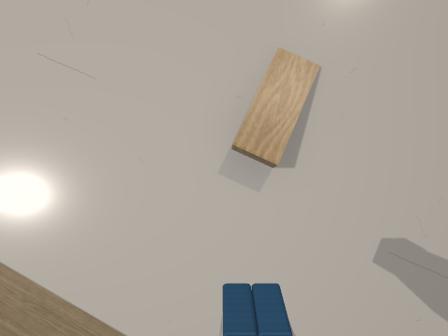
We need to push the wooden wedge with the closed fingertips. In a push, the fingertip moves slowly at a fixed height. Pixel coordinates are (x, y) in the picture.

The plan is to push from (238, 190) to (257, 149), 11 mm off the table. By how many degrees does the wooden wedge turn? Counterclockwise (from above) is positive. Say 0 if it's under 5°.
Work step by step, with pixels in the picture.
In the picture, it goes mostly up.
The center of mass is at (270, 118).
The push's line passes through the center of mass.
Pushing up, through the center of mass, slides it with almost no turn.
Answer: 0
